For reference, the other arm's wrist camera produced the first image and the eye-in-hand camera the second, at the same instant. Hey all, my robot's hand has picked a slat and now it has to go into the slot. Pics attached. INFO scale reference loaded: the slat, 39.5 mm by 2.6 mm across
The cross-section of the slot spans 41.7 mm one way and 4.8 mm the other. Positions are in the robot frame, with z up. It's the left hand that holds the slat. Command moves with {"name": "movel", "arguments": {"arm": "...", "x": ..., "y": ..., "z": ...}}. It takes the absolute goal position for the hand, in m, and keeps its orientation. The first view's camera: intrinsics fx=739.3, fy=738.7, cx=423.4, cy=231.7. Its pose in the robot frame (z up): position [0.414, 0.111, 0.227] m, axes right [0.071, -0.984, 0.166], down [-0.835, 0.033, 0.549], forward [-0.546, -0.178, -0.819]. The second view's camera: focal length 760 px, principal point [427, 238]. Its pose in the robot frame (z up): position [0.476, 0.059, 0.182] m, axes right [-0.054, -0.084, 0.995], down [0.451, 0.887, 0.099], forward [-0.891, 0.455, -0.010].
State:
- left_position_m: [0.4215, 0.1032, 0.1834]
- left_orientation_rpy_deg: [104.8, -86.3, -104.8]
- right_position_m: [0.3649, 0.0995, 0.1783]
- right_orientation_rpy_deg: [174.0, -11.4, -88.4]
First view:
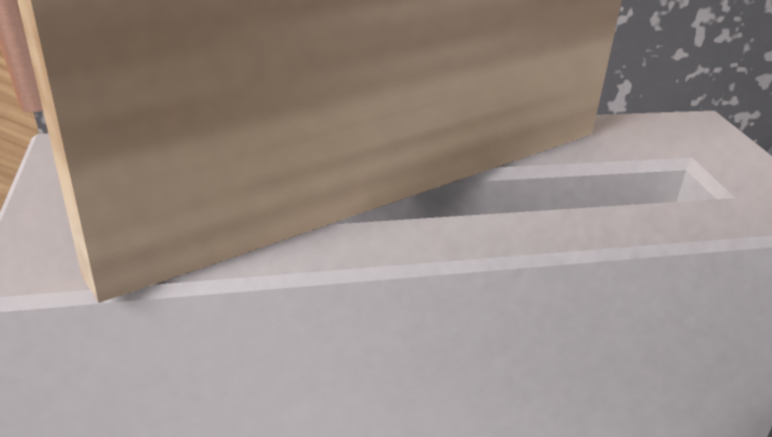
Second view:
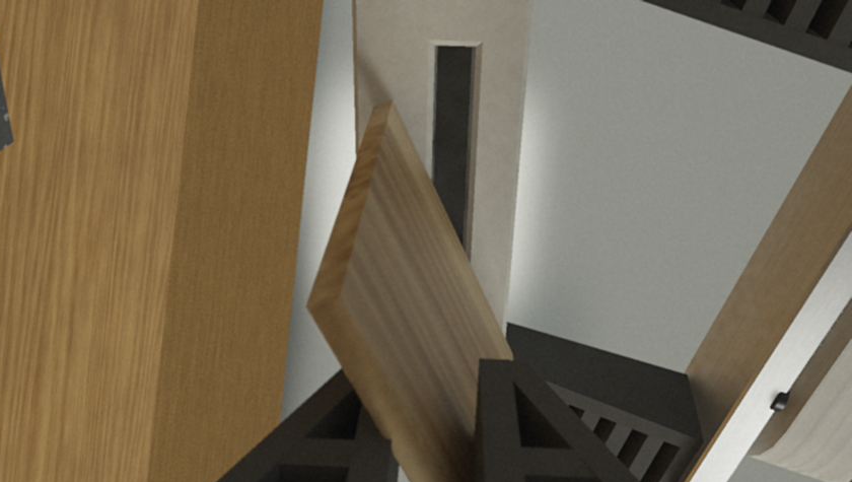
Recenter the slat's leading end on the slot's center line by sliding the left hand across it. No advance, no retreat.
{"name": "movel", "arguments": {"arm": "left", "x": 0.4215, "y": 0.0993, "z": 0.1831}}
